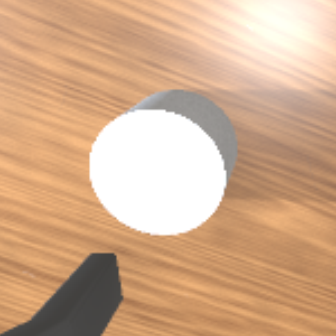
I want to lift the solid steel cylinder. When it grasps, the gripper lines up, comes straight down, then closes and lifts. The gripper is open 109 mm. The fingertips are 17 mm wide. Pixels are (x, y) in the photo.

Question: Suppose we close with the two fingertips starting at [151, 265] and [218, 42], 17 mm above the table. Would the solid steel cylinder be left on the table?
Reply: No.
